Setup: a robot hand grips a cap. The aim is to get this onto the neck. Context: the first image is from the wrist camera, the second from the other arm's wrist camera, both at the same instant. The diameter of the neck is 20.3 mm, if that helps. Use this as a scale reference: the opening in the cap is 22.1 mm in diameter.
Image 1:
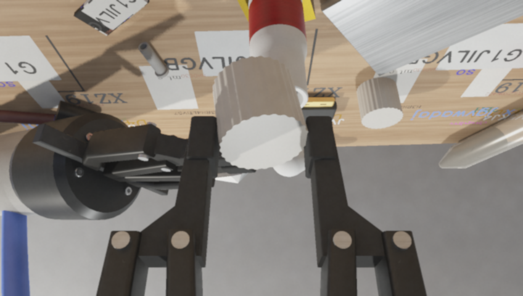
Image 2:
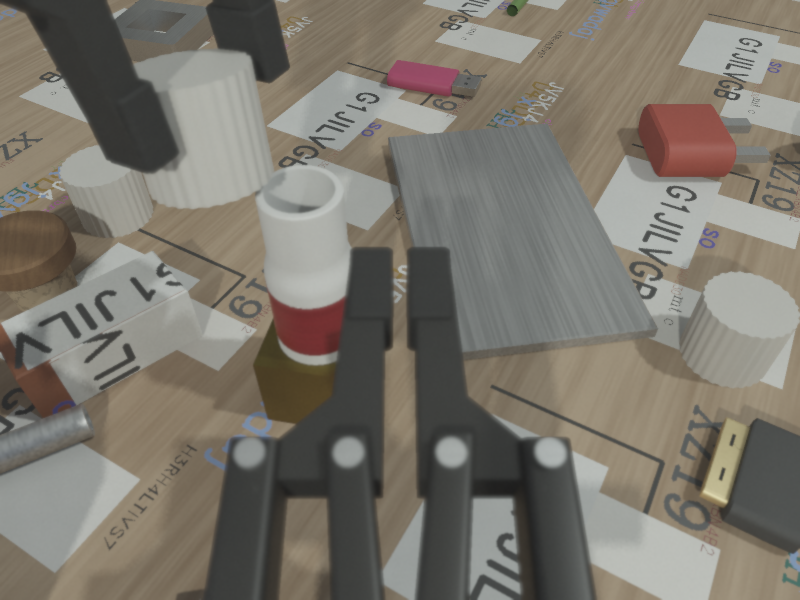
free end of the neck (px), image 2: [299, 190]
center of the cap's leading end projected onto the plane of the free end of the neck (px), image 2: [216, 194]
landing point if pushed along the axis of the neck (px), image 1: [252, 76]

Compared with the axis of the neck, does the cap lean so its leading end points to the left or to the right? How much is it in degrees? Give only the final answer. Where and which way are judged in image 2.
1.2° right
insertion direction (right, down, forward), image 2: [0.00, 0.68, 0.73]
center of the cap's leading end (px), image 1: [252, 87]
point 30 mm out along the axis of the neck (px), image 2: [281, 68]
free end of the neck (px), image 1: [281, 100]

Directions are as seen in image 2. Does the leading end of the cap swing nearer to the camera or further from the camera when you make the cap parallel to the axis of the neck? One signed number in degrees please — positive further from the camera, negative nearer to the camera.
11.7

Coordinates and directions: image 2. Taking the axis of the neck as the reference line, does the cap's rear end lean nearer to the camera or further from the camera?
further
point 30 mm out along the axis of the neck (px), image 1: [286, 173]
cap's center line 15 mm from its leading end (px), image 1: [259, 120]
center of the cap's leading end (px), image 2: [212, 179]
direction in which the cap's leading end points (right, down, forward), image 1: [-0.16, -0.80, 0.58]

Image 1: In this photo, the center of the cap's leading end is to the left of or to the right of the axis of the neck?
left
